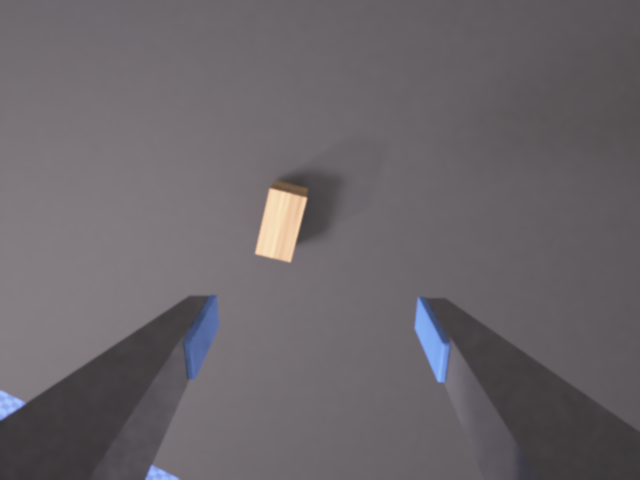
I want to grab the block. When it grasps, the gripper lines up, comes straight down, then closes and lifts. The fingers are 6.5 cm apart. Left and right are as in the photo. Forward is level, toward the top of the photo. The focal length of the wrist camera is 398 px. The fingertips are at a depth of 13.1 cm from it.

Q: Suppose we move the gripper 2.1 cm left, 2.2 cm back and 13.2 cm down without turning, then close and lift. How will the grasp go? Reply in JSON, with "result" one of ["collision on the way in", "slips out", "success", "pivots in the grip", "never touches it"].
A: {"result": "success"}

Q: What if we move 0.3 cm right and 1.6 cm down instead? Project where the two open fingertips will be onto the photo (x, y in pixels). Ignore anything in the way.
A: (236, 289) and (413, 291)

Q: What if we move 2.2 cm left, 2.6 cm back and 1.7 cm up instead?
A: (141, 413) and (352, 414)

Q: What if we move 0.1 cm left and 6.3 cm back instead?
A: (230, 459) and (401, 460)

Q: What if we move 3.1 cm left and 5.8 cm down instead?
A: (181, 251) and (320, 252)
